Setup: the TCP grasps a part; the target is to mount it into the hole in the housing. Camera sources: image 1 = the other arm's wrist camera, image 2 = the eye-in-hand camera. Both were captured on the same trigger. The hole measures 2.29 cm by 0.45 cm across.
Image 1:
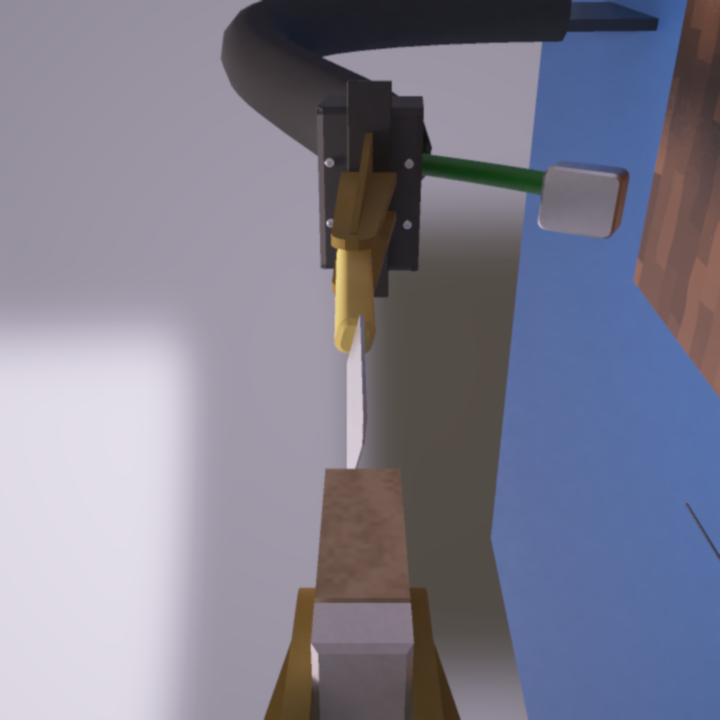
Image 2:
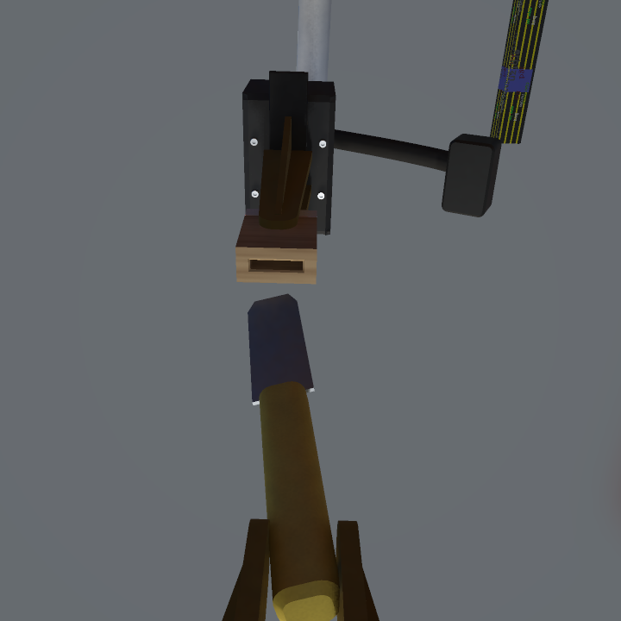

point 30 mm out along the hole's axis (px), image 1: [362, 459]
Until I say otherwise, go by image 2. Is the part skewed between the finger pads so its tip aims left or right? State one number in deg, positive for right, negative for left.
-7
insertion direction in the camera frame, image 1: [0.01, 0.44, -0.90]
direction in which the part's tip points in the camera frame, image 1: [0.03, 0.54, -0.84]
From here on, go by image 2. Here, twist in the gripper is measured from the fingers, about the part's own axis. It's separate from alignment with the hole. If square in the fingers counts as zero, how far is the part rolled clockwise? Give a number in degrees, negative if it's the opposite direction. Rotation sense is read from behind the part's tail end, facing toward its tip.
-13
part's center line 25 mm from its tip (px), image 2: [275, 330]
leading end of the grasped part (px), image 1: [357, 464]
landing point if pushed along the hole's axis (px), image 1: [356, 532]
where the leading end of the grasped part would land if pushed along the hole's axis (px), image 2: [275, 268]
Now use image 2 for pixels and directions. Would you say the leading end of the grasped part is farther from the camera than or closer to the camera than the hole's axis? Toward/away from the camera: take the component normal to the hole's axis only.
farther
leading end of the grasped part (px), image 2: [271, 298]
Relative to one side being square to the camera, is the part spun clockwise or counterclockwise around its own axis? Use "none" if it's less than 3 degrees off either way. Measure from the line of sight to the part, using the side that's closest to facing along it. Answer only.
counterclockwise
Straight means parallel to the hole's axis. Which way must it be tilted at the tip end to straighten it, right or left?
right
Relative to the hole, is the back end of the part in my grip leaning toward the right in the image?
Yes
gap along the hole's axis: 28.0 mm
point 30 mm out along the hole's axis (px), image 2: [272, 297]
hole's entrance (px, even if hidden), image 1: [362, 531]
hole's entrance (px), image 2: [276, 265]
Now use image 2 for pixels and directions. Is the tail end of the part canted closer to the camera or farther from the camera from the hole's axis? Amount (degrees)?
0 degrees
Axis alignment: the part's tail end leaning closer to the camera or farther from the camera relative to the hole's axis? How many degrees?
0 degrees
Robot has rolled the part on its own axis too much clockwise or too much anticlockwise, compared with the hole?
anticlockwise
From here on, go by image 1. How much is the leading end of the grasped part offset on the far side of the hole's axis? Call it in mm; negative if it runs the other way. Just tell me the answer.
0.3
